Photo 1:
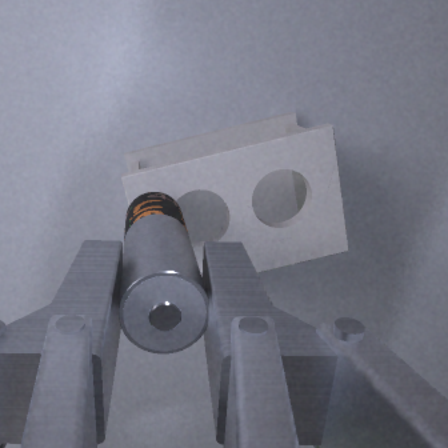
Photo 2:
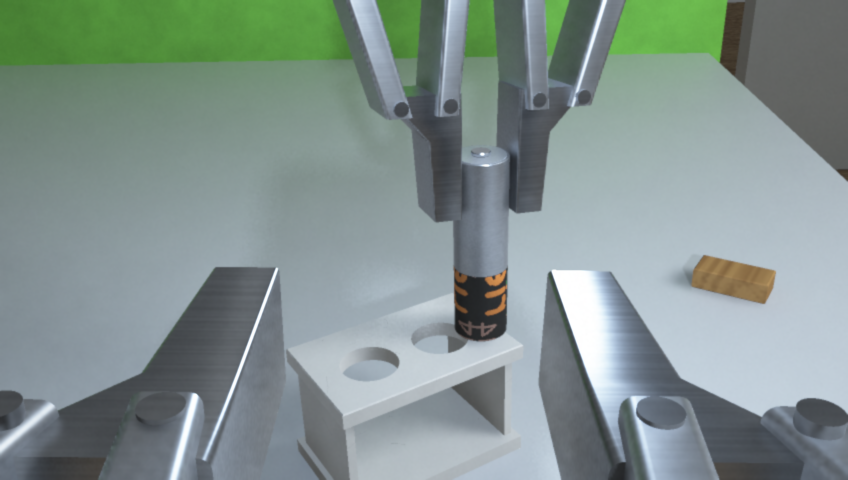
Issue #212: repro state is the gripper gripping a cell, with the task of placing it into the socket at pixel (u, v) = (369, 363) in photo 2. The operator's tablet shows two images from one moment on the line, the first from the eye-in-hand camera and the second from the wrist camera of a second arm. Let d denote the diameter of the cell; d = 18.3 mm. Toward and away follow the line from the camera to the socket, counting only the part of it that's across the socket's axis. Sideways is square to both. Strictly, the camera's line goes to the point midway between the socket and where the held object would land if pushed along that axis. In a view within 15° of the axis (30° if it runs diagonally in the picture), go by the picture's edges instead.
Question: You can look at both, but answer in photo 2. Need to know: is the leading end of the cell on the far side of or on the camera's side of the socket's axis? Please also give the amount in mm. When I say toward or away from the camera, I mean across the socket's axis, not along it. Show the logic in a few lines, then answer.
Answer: Photo 2: tip at (480, 327), socket at (369, 363)
Photo 1: tip at (154, 218), socket at (282, 199)
Let g be the gap along the axis, d the offset away from photo 2's camera, and s the offset to the right in photo 2
s ≈ 38.4 mm
In photo 2 it looks 9.2 mm out along the axis: 0.83 g + 0.56 d - 0.05 s = 9.2
In photo 1 it looks 32.5 mm across the axis (down is positive): 0.9 d + 0.43 s = 32.5
Solving: g = 1.4 mm, d = 17.8 mm
=> 17.8 mm to the far side
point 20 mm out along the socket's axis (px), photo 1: (301, 217)
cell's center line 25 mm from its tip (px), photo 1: (157, 245)
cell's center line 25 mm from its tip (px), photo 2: (480, 265)
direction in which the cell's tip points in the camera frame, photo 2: [0.03, 0.89, 0.45]
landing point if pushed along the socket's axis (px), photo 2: (480, 330)
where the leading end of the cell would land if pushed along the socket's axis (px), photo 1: (154, 217)
